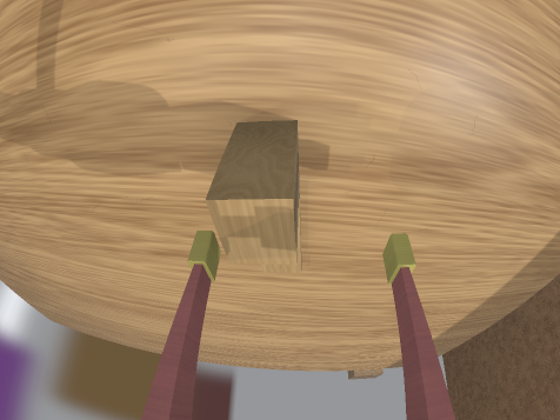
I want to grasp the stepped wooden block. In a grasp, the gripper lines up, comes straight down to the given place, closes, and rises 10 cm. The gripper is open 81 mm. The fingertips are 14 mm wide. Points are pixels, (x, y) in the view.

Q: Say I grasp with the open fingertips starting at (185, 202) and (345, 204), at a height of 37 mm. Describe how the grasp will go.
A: It's held firmly, and lifts cleanly.
